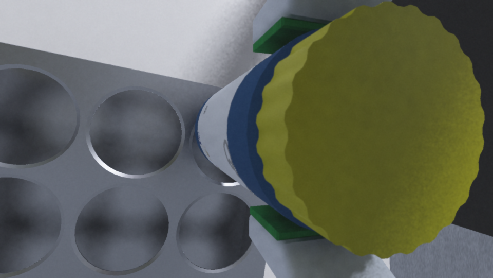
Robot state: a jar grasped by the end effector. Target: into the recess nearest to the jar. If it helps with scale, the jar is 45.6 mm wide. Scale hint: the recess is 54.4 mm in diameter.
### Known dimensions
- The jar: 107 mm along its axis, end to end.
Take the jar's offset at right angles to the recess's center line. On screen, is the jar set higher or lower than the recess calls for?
higher
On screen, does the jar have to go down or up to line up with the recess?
Down
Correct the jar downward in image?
Yes
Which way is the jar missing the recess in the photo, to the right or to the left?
It's missing it to the left.
